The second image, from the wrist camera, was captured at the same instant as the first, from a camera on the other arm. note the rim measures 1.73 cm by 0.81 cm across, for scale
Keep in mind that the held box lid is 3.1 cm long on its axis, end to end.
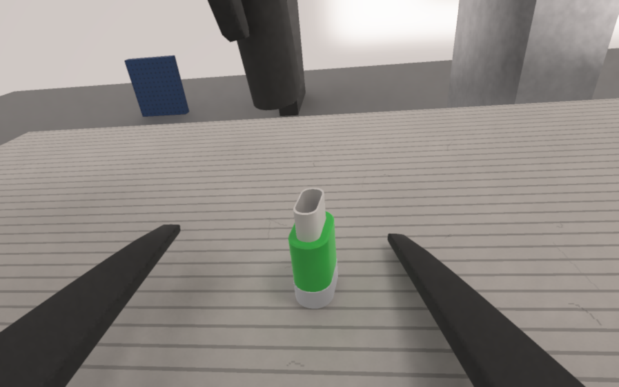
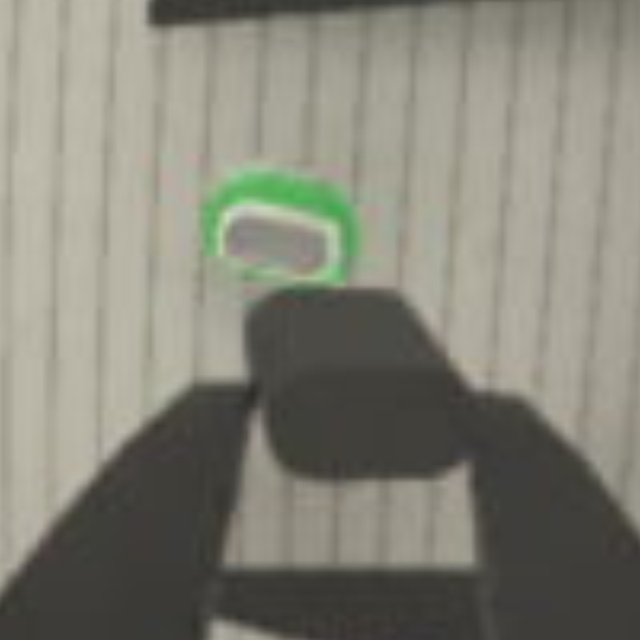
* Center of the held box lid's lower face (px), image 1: (278, 93)
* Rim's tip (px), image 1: (309, 200)
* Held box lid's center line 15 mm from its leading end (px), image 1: (265, 32)
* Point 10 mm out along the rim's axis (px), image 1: (306, 173)
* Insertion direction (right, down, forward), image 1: [0.09, 0.86, 0.51]
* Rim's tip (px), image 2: (277, 245)
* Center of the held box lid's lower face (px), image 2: (331, 335)
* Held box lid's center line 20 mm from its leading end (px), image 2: (356, 388)
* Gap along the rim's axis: 38.1 mm
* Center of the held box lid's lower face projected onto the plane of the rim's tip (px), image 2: (333, 279)
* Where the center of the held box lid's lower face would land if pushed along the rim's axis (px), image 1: (293, 214)

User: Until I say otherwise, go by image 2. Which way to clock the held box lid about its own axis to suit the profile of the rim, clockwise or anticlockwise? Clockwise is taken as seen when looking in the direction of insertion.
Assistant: Clockwise

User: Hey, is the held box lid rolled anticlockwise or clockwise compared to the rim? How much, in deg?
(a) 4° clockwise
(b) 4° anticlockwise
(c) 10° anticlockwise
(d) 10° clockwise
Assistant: c

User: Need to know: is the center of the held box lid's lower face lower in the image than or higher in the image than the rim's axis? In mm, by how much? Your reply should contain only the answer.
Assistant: 4.8 mm lower

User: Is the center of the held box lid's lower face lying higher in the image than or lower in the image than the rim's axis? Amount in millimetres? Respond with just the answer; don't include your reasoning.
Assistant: 4.8 mm lower

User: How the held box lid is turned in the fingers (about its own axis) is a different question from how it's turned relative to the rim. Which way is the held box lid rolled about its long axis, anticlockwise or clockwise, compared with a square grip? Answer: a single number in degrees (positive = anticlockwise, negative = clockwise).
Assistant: 0

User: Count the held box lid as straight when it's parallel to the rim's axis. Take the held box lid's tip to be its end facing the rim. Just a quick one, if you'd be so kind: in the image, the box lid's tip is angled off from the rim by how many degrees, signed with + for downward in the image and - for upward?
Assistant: -4°

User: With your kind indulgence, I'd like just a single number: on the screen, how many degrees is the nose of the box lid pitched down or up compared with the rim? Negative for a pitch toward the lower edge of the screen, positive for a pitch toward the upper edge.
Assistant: +4°

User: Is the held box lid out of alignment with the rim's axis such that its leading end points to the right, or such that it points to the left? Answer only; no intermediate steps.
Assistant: Left

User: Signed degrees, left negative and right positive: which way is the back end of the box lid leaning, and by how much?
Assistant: +8°
